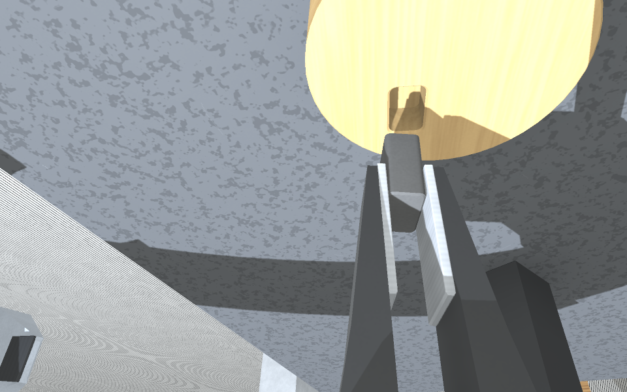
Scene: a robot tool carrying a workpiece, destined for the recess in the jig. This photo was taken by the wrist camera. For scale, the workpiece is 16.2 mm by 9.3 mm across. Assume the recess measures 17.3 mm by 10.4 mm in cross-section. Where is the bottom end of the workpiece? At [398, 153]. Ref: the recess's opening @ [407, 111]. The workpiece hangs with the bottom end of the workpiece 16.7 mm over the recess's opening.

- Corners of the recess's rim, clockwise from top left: [389, 89], [426, 86], [422, 131], [389, 133]
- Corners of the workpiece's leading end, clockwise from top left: [386, 133], [418, 134], [408, 173], [379, 171]
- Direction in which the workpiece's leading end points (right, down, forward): [0.07, -0.77, 0.64]
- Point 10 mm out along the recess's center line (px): [410, 134]
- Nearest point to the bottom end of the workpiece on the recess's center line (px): [412, 150]
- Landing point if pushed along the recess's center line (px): [394, 114]
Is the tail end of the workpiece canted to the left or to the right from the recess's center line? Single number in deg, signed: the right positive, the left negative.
-1
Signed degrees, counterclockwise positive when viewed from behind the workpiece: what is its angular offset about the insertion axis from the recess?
-7
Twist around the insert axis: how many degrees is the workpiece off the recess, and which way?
7°, clockwise
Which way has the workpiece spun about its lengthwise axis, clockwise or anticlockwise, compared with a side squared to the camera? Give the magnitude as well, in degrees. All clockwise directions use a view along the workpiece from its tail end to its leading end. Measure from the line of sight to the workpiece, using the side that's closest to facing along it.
11° clockwise
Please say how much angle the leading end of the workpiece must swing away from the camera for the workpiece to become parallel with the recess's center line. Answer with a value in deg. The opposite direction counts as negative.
-1
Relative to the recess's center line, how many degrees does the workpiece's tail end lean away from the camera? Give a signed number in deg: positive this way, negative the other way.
-1
